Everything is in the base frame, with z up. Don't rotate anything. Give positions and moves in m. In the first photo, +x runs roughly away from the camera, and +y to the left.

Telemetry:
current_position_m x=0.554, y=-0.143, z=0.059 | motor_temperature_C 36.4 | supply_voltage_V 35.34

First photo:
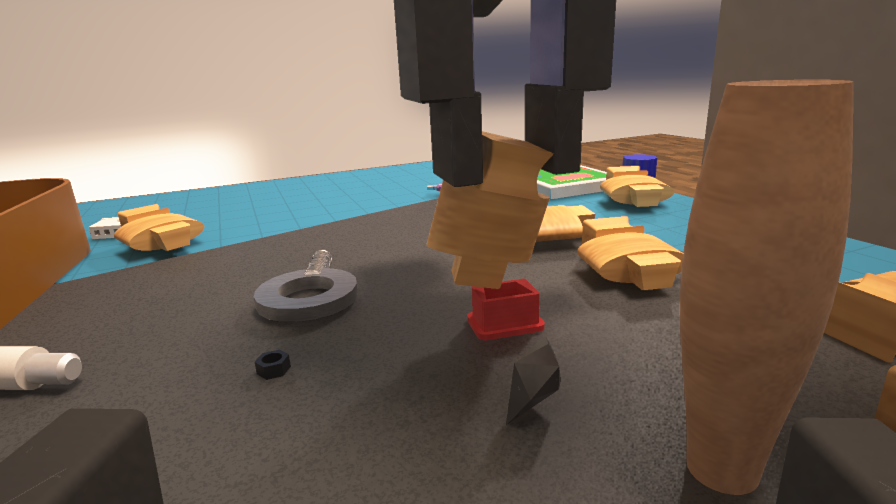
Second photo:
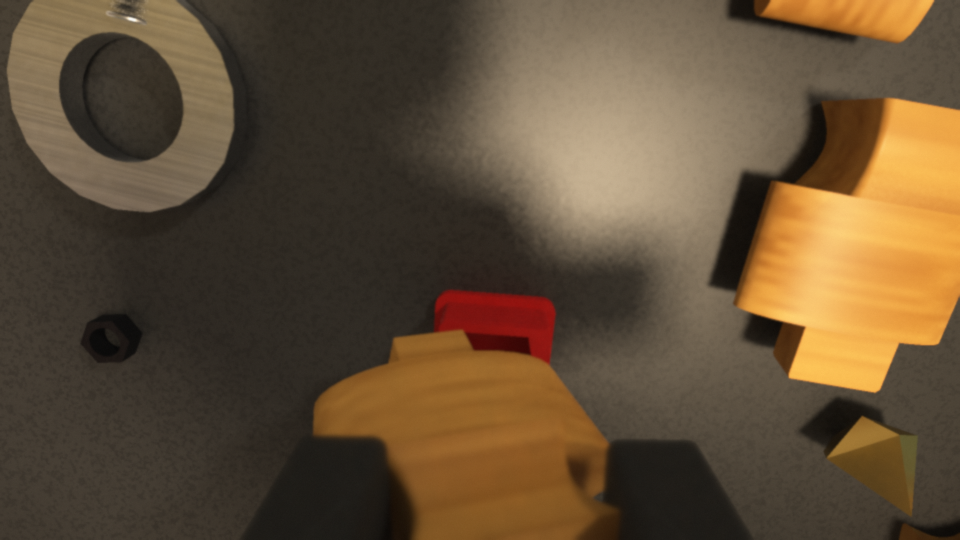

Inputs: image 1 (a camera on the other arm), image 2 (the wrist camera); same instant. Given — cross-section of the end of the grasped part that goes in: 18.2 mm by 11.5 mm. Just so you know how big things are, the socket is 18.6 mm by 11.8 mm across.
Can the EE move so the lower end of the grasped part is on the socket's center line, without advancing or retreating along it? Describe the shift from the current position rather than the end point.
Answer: x=0.001, y=-0.012, z=0.000
